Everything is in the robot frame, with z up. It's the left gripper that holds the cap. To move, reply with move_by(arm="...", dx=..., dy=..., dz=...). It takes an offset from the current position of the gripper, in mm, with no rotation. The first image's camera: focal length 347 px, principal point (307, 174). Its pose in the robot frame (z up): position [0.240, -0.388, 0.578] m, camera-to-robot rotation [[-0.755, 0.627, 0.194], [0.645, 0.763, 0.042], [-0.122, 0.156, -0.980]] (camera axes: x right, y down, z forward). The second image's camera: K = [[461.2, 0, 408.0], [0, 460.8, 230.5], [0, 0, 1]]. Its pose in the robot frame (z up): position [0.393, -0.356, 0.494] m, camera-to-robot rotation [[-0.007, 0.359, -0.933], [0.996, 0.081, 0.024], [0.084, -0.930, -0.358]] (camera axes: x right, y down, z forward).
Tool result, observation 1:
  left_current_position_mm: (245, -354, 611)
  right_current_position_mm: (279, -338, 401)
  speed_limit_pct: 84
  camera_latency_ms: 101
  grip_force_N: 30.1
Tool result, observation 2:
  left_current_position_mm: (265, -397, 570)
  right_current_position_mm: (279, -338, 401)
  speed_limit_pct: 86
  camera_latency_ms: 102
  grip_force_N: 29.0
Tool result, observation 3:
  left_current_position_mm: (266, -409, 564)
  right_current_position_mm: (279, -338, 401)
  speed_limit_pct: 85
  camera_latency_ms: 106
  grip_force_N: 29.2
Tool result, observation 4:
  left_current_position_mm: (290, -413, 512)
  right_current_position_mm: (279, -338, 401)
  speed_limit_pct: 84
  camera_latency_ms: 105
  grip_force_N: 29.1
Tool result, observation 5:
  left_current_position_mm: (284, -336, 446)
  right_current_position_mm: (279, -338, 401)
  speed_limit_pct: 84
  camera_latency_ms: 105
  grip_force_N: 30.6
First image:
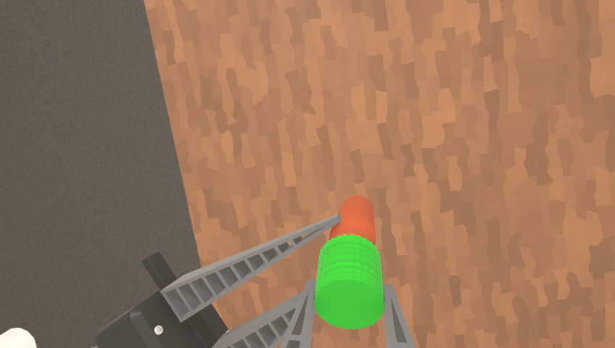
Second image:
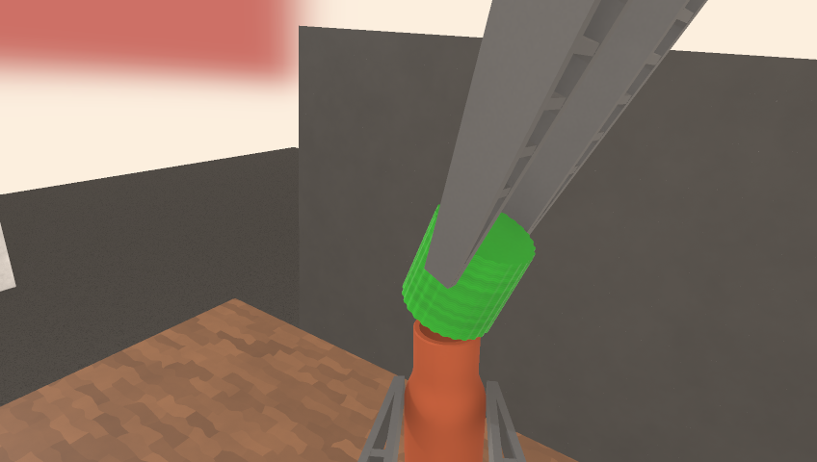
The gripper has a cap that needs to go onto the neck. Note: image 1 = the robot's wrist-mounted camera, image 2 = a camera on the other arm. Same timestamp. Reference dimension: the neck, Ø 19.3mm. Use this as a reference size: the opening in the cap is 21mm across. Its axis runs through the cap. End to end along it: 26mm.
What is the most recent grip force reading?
30.6 N
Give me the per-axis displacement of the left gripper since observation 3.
(18, 73, -118)
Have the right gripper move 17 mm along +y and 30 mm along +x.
move_by(arm="right", dx=30, dy=17, dz=0)
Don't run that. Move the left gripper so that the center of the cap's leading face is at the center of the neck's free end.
move_by(arm="left", dx=0, dy=1, dz=-8)
